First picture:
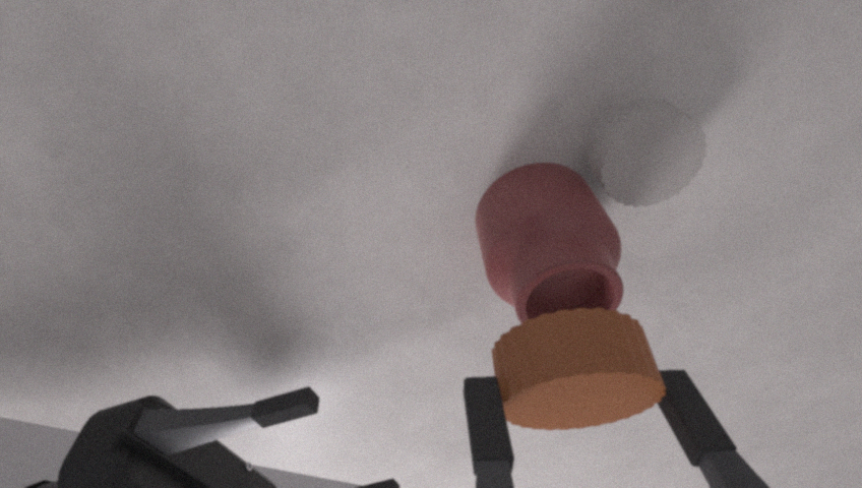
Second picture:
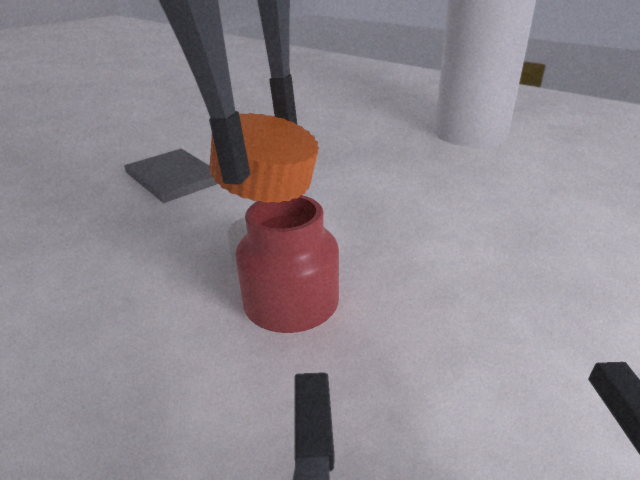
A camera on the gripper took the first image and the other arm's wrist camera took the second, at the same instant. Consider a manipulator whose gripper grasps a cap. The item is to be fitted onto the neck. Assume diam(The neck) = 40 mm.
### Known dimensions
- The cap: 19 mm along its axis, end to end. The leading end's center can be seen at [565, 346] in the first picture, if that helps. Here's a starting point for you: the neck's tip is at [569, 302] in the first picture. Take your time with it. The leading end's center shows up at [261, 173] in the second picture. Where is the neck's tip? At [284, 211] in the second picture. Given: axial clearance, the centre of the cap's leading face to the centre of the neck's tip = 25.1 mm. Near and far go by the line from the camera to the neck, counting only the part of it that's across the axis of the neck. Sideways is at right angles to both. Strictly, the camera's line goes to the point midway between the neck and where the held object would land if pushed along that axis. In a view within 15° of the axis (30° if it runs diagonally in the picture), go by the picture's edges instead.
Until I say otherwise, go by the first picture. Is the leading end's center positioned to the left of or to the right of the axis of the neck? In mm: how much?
6.6 mm left
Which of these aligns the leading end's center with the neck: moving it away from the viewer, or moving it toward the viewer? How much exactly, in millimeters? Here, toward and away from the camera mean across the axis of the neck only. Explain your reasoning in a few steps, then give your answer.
The first picture: leading end at [565, 346], neck at [569, 302]
The second picture: leading end at [261, 173], neck at [284, 211]
Let g be the gap along the axis, d the offset away from the first picture's camera, and s the offset to the right in the first picture
s ≈ -6.6 mm
In the first picture it looks 12.2 mm out along the axis: 0.74 g + 0.67 d + 0.02 s = 12.2
In the second picture it looks -9.3 mm across the axis (right is positive): 1.0 d - 0.02 s = -9.3
Solving: g = 25.2 mm, d = -9.4 mm
Answer: 9.4 mm away
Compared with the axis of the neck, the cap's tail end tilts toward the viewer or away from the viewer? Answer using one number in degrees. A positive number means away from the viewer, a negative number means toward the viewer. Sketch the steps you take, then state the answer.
If it were straight, the cap would be seen about 52° from end-on
It's seen about 66° from end-on
Its tail end leans 66 - 52 = 14° away from the viewer, so its leading end points toward the viewer
Answer: 14
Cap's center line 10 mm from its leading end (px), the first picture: [572, 376]
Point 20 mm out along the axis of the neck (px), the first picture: [587, 344]
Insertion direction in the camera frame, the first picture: [-0.05, -0.60, 0.80]
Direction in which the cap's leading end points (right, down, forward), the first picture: [-0.04, -0.78, 0.63]
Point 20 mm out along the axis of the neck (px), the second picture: [281, 175]
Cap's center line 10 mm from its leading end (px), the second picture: [264, 154]
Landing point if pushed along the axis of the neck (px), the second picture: [266, 219]
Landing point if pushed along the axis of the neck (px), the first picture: [545, 292]
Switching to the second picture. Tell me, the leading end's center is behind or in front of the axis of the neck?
In front
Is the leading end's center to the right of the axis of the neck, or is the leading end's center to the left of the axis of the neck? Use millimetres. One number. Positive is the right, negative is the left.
-9.4
